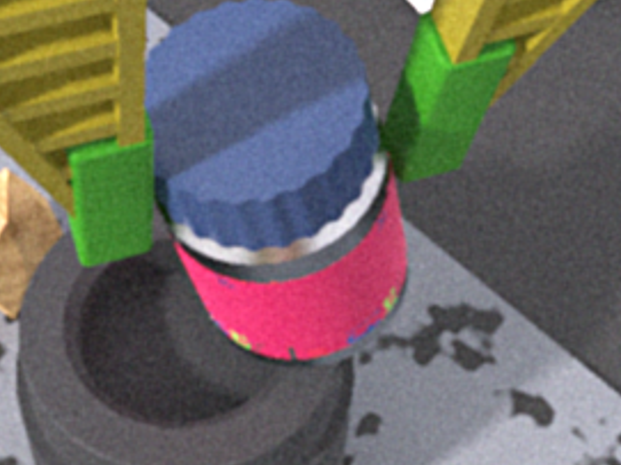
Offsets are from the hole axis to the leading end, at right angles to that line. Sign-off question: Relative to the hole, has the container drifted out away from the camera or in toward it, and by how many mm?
Out away from the camera, 4.1 mm
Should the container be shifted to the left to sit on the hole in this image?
Yes
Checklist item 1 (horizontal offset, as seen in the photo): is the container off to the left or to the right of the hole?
Right
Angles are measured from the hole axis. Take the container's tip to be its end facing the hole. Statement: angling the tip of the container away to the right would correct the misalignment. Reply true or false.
false
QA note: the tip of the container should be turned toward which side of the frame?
Left
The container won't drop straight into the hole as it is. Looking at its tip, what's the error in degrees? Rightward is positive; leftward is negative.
+10.8°
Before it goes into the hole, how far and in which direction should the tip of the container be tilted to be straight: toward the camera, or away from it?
6.5° toward the camera
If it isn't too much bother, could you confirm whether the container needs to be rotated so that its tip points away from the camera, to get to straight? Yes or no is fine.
No
